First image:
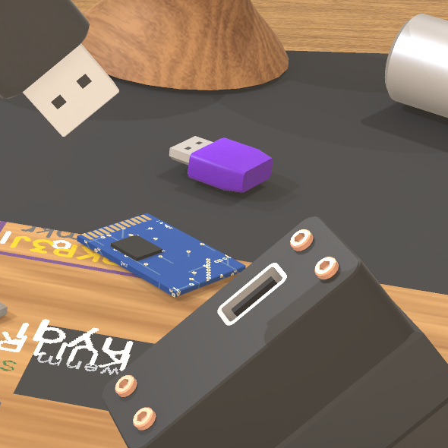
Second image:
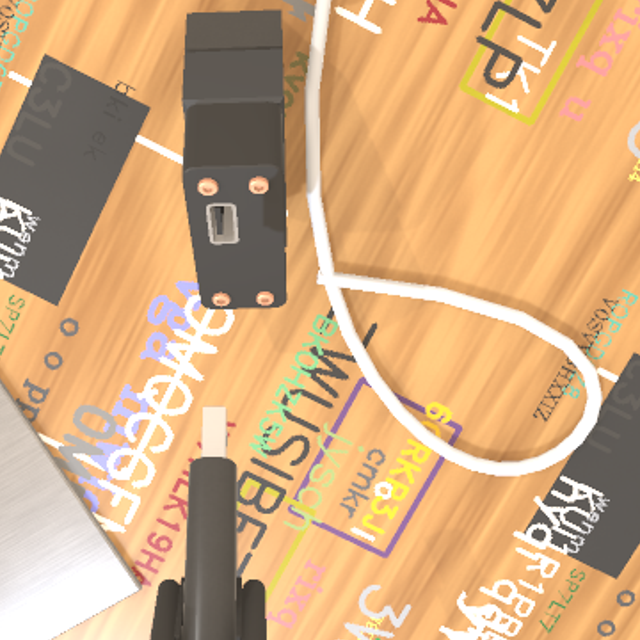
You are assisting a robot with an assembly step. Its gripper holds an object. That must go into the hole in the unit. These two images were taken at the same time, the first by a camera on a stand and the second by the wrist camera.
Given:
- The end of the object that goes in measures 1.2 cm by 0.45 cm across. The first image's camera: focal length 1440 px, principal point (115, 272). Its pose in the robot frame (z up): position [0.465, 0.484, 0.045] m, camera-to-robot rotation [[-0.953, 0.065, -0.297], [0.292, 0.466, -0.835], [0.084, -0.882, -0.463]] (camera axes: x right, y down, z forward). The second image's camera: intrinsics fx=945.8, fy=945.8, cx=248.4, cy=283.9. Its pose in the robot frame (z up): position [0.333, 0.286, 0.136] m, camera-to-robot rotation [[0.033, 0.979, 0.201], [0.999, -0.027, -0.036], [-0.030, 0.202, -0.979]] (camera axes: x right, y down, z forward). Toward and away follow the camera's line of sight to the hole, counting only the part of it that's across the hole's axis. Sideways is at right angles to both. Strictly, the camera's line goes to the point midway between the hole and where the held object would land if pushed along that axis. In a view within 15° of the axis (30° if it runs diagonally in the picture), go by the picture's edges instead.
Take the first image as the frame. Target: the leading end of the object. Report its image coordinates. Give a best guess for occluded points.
(88, 109)
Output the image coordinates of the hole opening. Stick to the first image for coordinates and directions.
(251, 294)
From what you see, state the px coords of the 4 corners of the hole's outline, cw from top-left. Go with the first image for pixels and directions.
(220, 309), (272, 265), (283, 278), (230, 322)
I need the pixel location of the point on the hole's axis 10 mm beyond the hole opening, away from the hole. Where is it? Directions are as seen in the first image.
(222, 260)
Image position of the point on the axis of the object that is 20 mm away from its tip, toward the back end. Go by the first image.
(14, 24)
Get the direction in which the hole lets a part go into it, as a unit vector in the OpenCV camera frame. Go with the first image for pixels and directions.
[0.58, 0.61, 0.54]
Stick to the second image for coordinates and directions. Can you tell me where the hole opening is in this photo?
(222, 224)
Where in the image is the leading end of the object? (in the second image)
(215, 420)
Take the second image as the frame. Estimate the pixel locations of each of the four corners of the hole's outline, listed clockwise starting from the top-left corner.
(209, 206), (231, 205), (235, 241), (213, 241)
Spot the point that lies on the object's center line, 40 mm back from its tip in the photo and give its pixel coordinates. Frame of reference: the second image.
(210, 627)
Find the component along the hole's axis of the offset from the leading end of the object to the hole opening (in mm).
50.2 mm
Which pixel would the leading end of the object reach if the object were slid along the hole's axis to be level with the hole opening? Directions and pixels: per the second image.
(219, 225)
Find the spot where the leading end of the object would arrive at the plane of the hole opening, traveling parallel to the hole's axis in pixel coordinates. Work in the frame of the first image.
(249, 293)
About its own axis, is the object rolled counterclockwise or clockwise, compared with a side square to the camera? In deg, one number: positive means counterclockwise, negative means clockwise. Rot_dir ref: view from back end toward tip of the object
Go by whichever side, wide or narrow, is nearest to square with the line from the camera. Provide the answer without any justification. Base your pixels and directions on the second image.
+2
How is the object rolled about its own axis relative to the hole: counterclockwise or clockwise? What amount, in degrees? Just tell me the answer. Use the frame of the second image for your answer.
Clockwise, 3°
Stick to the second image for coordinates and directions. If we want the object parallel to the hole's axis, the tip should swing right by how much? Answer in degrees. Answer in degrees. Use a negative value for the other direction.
0
